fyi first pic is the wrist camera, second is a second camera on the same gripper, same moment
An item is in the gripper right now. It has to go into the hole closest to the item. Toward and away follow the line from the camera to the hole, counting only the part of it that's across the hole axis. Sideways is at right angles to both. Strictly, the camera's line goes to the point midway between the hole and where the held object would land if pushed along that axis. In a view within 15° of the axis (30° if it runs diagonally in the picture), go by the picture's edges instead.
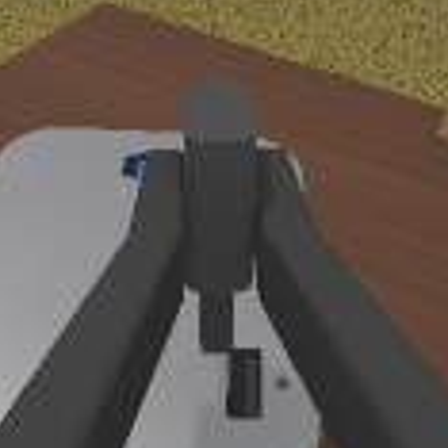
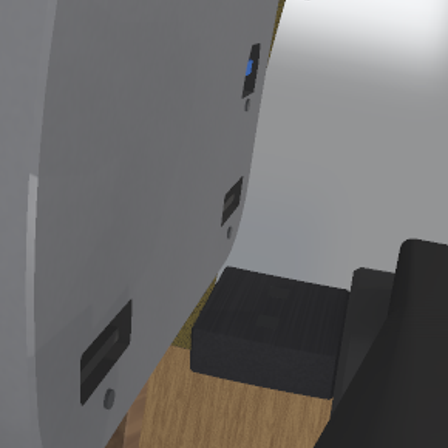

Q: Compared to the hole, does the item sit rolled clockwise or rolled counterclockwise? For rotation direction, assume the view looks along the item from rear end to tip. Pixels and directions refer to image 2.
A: counterclockwise
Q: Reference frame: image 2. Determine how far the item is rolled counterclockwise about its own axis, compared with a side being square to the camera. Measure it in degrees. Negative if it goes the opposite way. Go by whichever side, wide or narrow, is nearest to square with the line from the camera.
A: 32
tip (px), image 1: [214, 322]
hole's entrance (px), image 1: [244, 382]
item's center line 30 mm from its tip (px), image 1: [218, 148]
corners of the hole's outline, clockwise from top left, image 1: [228, 346], [262, 348], [263, 420], [226, 418]
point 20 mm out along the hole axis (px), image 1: [249, 273]
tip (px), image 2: [208, 315]
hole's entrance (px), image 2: [107, 349]
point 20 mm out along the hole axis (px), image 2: [325, 400]
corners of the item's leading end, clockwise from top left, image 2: [225, 264], [222, 304], [188, 372], [190, 327]
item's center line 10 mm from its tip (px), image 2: [319, 337]
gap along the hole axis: 8.5 mm
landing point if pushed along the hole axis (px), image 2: [118, 292]
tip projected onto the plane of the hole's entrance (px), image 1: [213, 367]
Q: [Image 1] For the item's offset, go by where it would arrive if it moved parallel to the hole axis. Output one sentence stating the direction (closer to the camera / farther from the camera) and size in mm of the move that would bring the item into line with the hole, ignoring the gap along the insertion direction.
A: Move it 2.3 mm closer to the camera.
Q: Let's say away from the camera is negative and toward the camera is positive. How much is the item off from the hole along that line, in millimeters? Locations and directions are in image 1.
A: -2.3 mm
